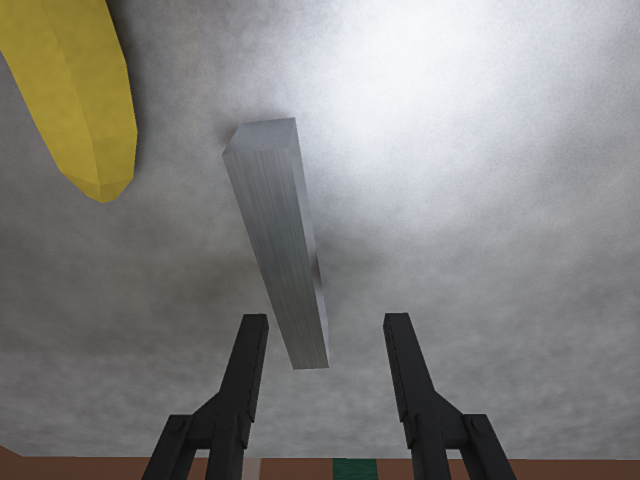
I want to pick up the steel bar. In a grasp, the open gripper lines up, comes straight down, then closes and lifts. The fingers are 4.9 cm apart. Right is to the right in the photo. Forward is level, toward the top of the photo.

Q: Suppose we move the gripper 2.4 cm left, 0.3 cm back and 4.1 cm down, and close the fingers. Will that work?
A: Yes.

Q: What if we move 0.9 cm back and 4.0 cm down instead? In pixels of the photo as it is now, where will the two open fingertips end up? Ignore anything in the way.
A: [279, 269] and [370, 268]

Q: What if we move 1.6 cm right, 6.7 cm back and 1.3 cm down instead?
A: [309, 369] and [392, 369]
